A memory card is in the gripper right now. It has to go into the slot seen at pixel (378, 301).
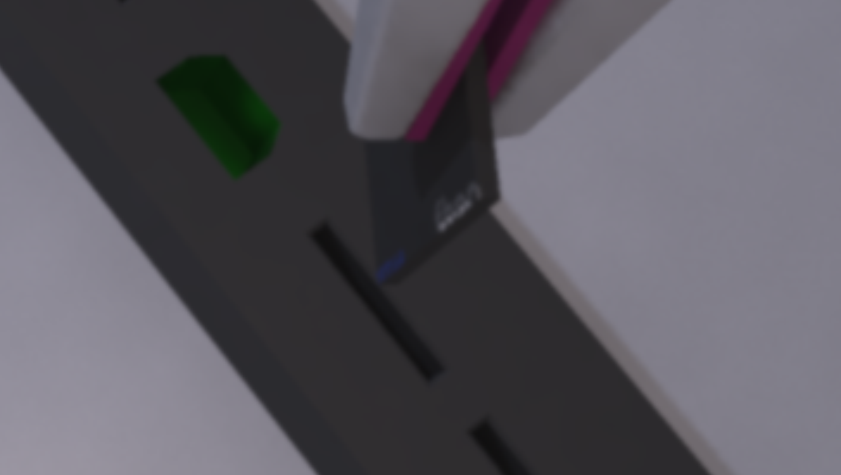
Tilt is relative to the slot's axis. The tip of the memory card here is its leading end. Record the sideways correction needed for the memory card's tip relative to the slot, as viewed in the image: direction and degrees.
Left, 2°
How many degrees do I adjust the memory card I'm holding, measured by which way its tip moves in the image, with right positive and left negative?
-2°
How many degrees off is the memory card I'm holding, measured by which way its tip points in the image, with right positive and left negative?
2°
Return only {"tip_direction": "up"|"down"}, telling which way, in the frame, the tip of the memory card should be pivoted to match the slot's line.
{"tip_direction": "up"}
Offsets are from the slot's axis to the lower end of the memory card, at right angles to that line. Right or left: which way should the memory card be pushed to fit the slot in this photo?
It should be pushed to the right.
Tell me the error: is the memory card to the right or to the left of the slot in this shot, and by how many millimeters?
To the left, 13.6 millimeters
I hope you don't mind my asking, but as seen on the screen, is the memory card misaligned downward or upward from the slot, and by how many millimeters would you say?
Upward, 5.2 mm
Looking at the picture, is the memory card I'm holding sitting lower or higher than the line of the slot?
higher
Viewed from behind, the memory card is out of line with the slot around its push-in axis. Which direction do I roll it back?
Counterclockwise
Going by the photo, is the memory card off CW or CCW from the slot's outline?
It's off 35° CW.
